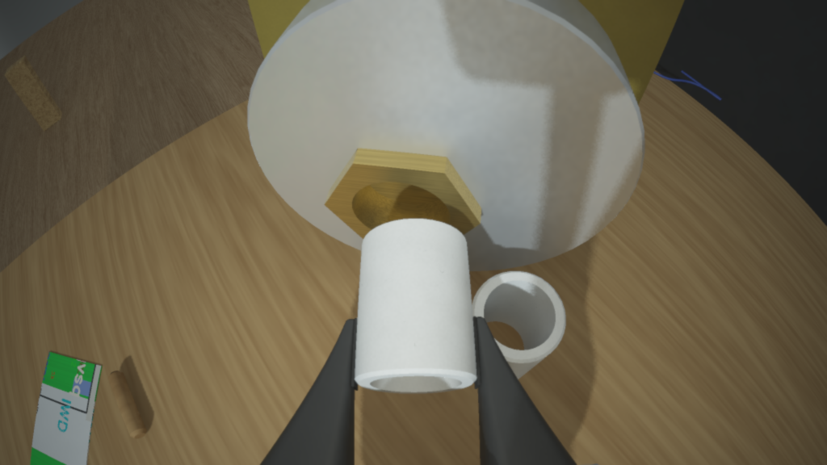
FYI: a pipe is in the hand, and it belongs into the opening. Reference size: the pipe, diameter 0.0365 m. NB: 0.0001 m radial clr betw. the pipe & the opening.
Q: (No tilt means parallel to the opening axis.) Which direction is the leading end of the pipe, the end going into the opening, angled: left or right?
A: left
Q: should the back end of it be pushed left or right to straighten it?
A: left
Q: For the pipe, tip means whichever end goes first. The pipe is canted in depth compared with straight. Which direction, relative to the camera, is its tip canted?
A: Away from the camera
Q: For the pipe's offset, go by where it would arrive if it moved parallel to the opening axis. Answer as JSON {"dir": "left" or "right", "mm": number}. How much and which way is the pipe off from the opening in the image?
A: {"dir": "right", "mm": 7.1}
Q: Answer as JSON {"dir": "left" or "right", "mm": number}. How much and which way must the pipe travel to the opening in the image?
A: {"dir": "left", "mm": 7.1}
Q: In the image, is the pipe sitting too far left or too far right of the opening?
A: Right
